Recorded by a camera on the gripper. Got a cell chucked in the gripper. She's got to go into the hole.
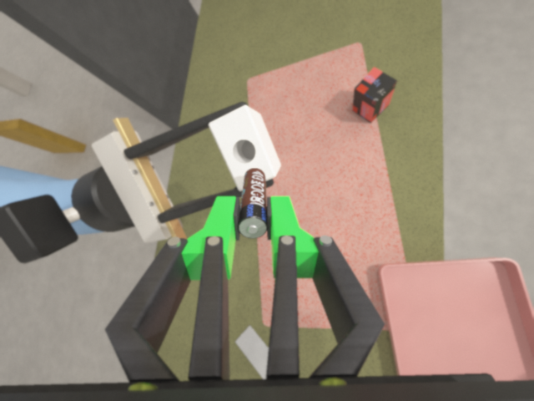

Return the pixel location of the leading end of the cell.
[254, 177]
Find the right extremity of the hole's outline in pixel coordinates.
[255, 151]
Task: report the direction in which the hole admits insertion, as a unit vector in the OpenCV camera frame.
[0.13, -0.29, 0.95]
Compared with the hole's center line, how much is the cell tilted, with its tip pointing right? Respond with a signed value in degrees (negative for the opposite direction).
-8
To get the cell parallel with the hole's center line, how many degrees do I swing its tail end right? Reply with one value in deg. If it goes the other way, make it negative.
-8
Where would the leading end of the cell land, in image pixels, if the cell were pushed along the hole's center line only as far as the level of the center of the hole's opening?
[257, 174]
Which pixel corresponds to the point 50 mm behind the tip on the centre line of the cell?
[252, 228]
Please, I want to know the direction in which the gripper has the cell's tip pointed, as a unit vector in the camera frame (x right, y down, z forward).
[-0.02, -0.59, 0.81]
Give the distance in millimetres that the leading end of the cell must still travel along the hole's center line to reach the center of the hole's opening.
Can't tell exactly when looking along the axis: roughly 3 to 20 mm. A side view would settle it.
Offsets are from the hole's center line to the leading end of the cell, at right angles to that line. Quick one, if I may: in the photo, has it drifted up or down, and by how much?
Down, 15.8 mm
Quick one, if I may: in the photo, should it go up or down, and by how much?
Up, 15.8 mm
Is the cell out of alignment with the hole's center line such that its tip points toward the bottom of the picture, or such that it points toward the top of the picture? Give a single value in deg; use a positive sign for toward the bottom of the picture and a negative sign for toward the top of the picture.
-19
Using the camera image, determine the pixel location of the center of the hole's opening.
[244, 151]
